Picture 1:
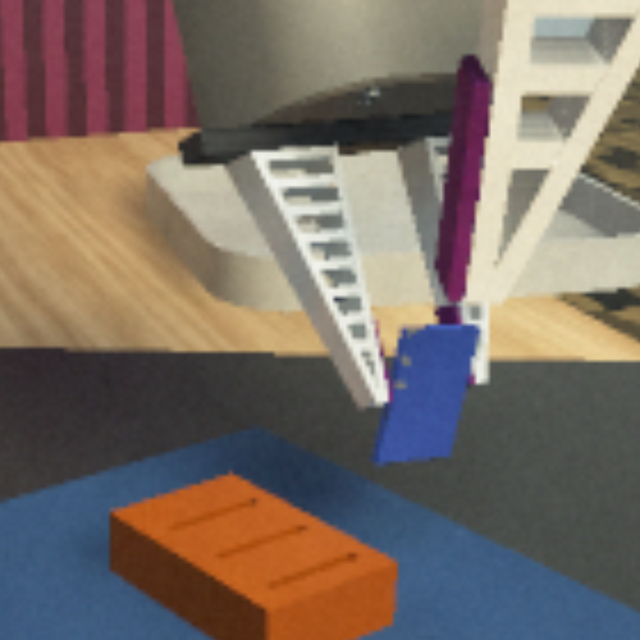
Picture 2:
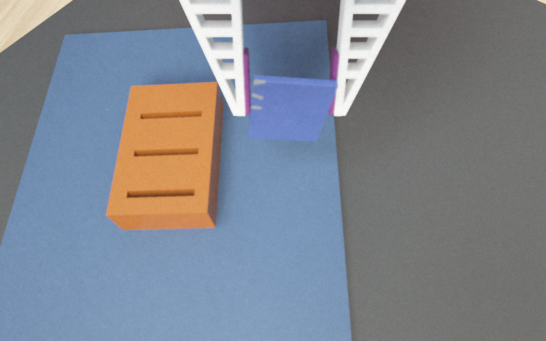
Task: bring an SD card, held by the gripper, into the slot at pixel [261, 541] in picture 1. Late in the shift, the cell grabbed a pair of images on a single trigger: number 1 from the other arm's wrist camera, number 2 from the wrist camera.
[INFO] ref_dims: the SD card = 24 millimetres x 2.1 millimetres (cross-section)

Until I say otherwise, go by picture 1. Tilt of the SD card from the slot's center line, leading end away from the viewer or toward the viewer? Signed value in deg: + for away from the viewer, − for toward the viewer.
-6
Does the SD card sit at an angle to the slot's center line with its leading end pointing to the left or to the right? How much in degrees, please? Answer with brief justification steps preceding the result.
Leading end at (411, 459)
30 mm back along its center line: (440, 334)
If it were straight, that would be at (420, 336)
The difference has a component of 20.5 px to the right
At about 4.52 px/mm, that's 20.5 / 4.52 = 4.5 mm
Its back end leans asin(4.5 / 30) = 9° that way, so its leading end points to the left
So: 9° left
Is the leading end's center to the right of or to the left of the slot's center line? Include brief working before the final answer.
Leading end at (411, 459), slot at (261, 541)
Gap along the axis ≈ 8.6 mm
Pushed straight in, it lands at (408, 492)
Its miss has a component of 144.2 px to the right
Scale that way ≈ 4.43 px/mm
Offset = 144.2 / 4.43 = 32.6 mm
So: Right
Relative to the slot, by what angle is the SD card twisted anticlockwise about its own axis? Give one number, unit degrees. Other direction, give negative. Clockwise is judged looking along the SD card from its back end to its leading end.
0
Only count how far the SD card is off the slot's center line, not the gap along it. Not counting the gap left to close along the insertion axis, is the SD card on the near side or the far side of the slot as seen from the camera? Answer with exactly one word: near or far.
far
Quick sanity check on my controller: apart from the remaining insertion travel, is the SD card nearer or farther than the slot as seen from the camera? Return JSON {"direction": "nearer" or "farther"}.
{"direction": "farther"}
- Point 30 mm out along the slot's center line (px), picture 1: (265, 415)
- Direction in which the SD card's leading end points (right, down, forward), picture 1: [-0.16, 0.92, 0.35]
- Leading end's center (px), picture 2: (282, 137)
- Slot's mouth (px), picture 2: (166, 152)
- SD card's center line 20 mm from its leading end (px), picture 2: (290, 104)
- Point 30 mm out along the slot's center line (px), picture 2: (137, 104)
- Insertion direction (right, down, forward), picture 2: [0.07, 0.46, 0.89]
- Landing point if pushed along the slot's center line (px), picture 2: (283, 149)
